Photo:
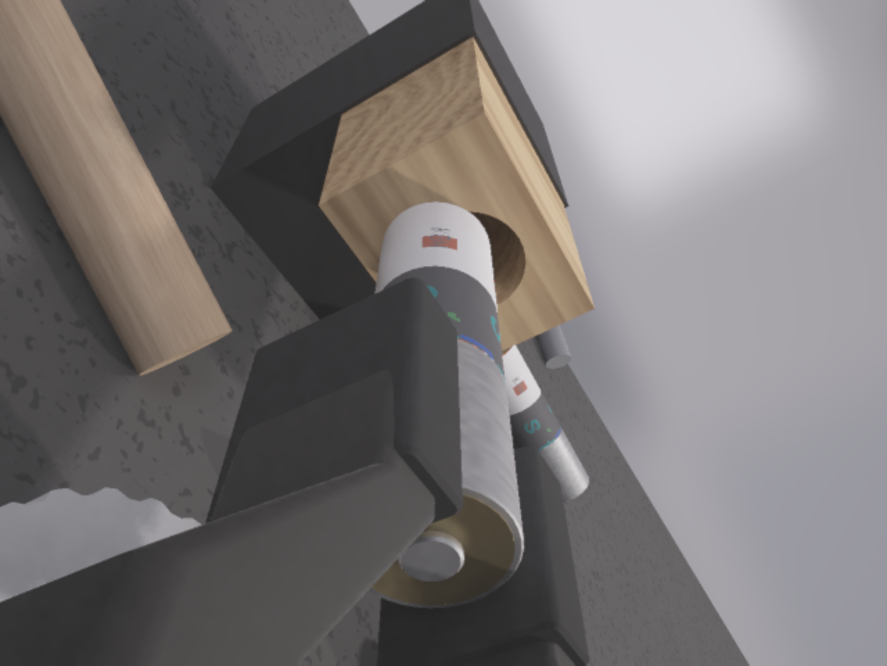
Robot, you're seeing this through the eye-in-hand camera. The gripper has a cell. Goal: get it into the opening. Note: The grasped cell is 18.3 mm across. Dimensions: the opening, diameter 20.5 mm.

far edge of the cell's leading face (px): [438, 297]

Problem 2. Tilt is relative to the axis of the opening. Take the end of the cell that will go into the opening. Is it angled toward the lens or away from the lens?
Away from the lens

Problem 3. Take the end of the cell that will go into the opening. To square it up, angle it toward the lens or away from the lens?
Toward the lens

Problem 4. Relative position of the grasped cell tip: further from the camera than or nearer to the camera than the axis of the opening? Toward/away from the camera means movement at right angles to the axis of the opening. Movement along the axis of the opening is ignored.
nearer

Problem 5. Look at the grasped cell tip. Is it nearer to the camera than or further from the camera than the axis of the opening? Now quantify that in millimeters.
3.3 mm nearer
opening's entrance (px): [466, 264]
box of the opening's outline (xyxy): [407, 212, 525, 313]

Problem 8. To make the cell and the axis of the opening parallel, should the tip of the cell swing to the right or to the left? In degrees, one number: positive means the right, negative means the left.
-0.5
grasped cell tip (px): [435, 251]
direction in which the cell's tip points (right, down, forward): [0.00, -0.54, 0.84]
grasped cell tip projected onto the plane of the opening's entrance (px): [435, 249]
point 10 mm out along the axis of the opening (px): [468, 297]
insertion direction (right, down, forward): [-0.01, -0.59, 0.81]

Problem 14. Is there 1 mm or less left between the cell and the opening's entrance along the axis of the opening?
yes
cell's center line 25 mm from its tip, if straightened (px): [436, 339]

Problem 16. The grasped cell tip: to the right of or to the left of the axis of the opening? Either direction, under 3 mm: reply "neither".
left

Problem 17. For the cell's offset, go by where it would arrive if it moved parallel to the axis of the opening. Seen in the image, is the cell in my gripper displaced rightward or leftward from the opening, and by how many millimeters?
Leftward, 5.1 mm
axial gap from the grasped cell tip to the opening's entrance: 0.6 mm
